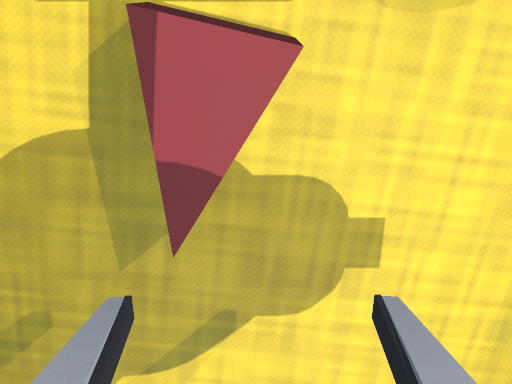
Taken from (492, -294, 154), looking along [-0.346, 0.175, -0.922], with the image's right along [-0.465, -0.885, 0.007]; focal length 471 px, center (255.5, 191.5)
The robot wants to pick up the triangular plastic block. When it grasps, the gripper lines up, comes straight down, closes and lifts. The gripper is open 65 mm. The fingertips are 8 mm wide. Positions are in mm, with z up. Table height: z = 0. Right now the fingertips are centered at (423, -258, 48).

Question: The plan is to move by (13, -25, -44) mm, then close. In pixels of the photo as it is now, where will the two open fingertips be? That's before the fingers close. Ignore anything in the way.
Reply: (203, 169) and (395, 169)

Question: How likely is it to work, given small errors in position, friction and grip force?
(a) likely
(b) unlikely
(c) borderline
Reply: b

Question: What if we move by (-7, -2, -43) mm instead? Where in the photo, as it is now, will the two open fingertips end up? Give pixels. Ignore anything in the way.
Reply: (176, 245) and (357, 245)
